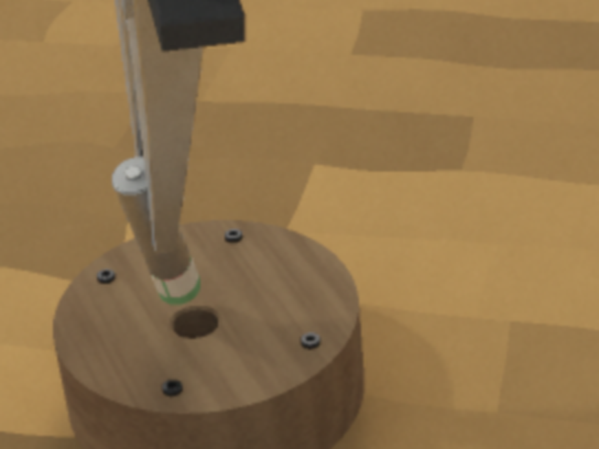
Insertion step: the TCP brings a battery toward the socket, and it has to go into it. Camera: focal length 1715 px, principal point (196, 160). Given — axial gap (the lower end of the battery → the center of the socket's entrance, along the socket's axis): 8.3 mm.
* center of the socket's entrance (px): (195, 321)
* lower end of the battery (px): (179, 287)
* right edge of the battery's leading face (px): (200, 283)
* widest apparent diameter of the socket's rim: 46 px
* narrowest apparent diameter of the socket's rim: 29 px
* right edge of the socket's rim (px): (218, 318)
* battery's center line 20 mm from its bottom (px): (160, 238)
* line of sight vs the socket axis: 52°
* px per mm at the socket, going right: 4.2
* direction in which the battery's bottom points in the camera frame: [0.22, 0.62, 0.75]
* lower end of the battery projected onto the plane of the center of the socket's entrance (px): (183, 314)
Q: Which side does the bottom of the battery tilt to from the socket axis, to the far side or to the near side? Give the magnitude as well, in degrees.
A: far side, 16°
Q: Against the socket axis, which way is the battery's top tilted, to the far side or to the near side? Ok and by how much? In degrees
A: near side, 16°
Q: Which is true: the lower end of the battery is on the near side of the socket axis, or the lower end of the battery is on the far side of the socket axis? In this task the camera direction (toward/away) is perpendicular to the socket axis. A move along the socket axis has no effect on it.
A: far side
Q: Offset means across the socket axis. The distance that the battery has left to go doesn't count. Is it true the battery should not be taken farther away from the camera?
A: Yes
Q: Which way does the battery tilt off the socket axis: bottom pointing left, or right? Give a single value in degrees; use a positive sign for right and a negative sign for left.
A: 8
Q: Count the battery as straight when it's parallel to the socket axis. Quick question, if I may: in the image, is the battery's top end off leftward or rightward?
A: It is off 8° leftward.
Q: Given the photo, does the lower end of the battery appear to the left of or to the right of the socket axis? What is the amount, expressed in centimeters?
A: left, 0.24 cm
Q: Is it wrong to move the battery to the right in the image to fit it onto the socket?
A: No
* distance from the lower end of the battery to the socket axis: 0.41 cm
